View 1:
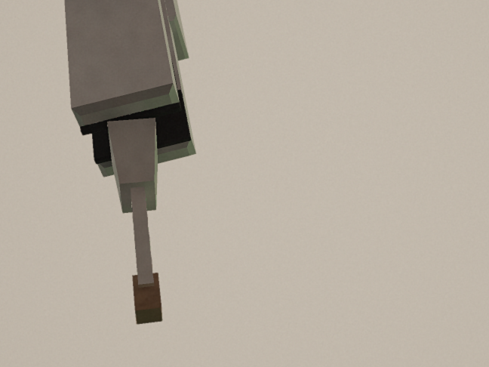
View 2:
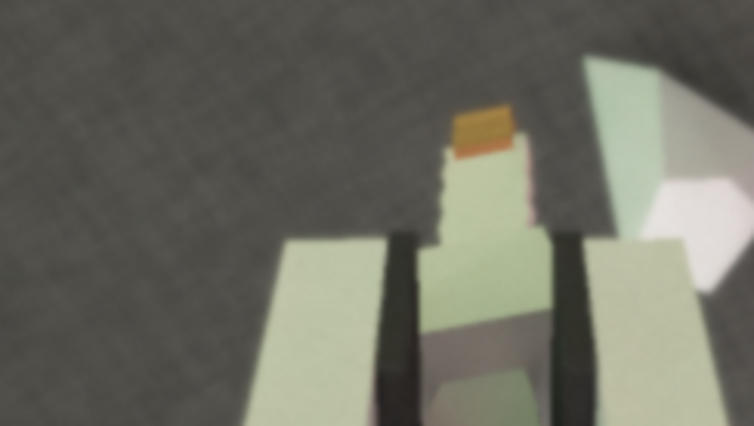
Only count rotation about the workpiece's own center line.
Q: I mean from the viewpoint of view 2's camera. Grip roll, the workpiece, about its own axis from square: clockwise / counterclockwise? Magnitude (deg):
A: 12 degrees counterclockwise
